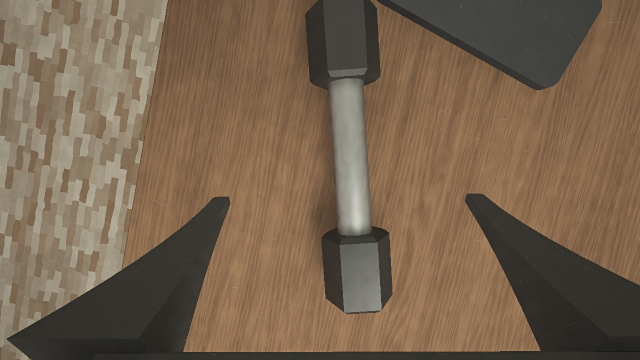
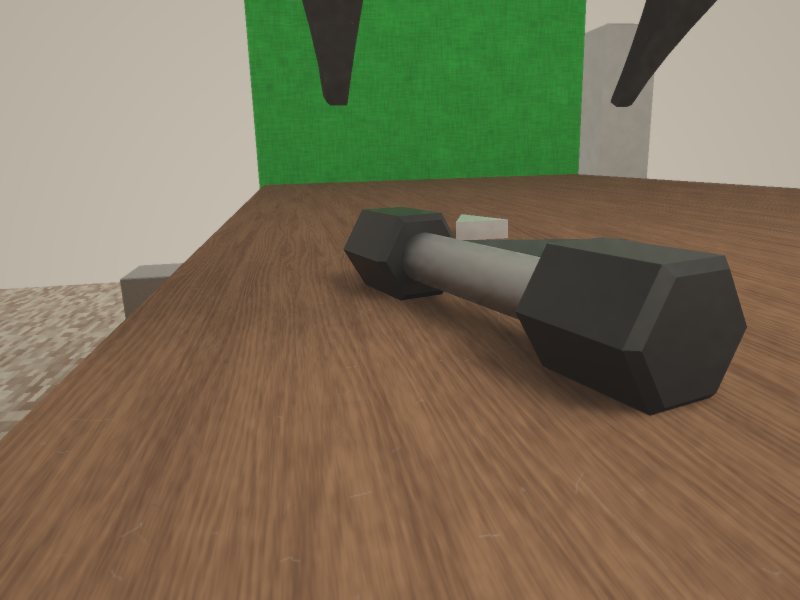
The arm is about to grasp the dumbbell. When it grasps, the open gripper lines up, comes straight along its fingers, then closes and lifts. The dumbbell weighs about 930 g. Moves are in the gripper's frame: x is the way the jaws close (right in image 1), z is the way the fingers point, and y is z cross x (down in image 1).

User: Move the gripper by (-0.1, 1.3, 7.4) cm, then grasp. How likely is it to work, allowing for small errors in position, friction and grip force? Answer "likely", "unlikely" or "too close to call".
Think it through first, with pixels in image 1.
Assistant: Open fingertips: (260, 149) and (415, 147)
Their height above the table: 1.4 cm
Way in: clear.
The fingers overlap it by 2.2 cm from their tips.
Width at the pads: 2.4 cm
Once gripped, the pads press on it head-on.
Weight: about 930 g
Center of mass: (350, 158)
The pads can hold that.
Answer: likely

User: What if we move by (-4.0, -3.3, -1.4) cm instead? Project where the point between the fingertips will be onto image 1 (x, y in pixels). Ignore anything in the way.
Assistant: (240, 149)

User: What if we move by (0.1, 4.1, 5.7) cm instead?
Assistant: (340, 194)

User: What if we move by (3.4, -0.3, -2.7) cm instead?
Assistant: (444, 235)

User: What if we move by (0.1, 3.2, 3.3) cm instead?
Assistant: (343, 206)

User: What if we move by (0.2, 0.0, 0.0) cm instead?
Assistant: (350, 198)

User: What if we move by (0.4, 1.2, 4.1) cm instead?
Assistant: (348, 172)
